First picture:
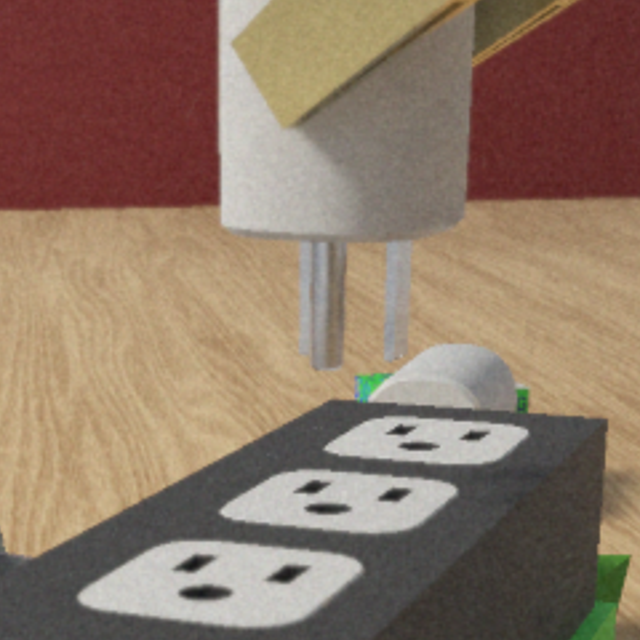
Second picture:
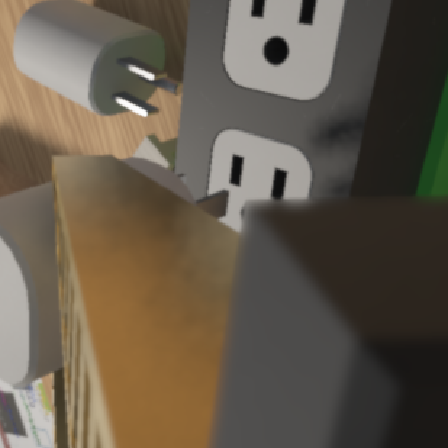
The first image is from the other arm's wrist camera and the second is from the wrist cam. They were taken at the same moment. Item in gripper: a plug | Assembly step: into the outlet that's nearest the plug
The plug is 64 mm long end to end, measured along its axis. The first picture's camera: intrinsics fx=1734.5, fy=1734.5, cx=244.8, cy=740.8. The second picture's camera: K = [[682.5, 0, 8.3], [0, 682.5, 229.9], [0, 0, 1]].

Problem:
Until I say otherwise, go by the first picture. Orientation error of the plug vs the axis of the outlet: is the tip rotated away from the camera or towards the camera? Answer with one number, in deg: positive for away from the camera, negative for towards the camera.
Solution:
0
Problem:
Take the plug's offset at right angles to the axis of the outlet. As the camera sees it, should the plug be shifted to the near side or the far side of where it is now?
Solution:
the near side
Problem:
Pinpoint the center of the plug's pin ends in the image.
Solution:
[341, 361]
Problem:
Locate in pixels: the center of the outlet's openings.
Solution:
[342, 499]
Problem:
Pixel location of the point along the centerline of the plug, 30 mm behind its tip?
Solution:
[346, 135]
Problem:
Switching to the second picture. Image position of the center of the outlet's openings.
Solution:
[254, 195]
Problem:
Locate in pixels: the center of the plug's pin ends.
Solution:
[202, 213]
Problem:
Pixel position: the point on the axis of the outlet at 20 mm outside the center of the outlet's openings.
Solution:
[202, 216]
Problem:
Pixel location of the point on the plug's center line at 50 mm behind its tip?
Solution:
[42, 278]
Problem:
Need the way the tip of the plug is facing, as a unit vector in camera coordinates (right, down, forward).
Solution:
[0.81, -0.28, 0.52]
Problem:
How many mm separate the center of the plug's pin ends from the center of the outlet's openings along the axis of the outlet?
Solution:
19.5 mm
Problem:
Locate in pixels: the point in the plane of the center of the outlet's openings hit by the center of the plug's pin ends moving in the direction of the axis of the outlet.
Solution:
[252, 193]
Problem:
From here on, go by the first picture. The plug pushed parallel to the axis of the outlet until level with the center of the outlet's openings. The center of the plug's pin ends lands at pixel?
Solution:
[339, 497]
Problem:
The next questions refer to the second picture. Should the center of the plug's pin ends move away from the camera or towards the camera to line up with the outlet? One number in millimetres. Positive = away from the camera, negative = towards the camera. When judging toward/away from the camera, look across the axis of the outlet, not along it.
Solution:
-0.1
